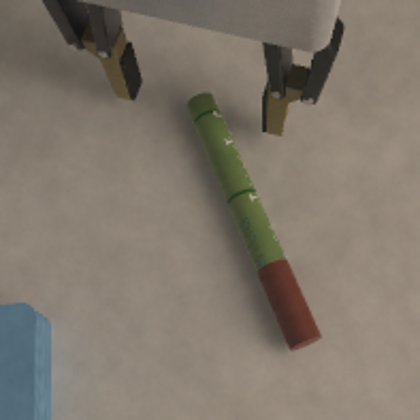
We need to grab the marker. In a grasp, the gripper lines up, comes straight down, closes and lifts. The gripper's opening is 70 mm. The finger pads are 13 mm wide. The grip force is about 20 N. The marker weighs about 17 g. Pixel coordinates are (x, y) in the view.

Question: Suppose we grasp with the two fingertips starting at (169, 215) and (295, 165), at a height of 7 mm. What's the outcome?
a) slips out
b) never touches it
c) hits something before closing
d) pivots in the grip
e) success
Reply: e
